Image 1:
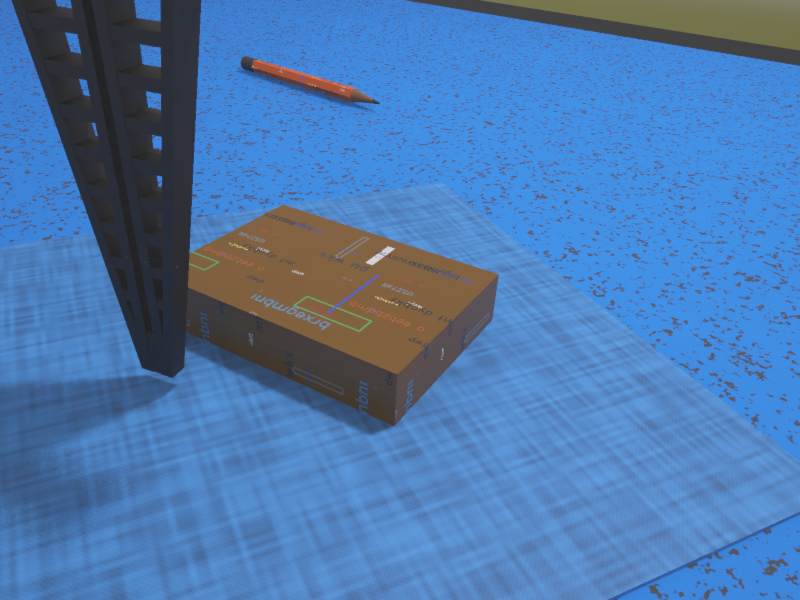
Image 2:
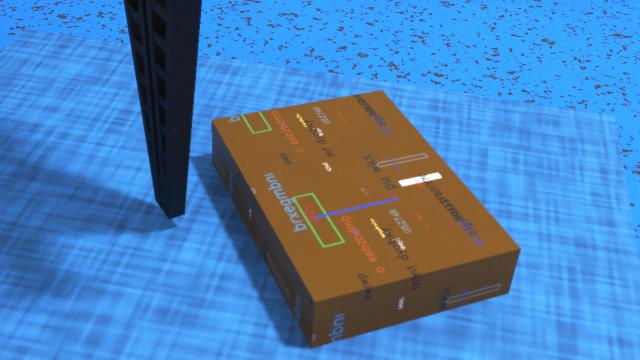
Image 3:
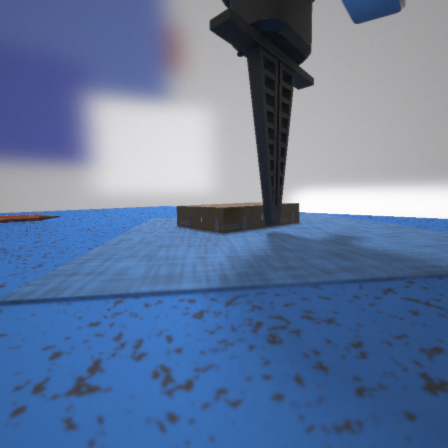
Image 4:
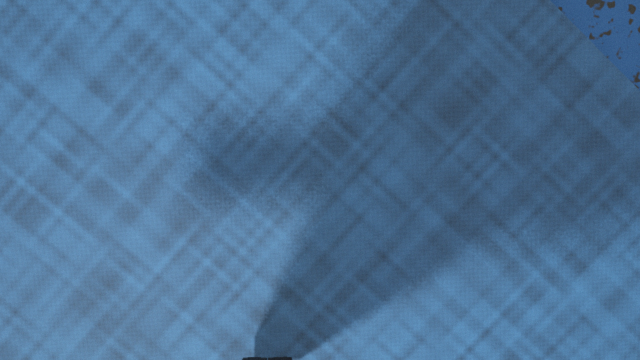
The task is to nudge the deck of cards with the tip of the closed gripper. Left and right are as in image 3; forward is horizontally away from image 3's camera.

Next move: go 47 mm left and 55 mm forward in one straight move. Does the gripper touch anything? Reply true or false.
true
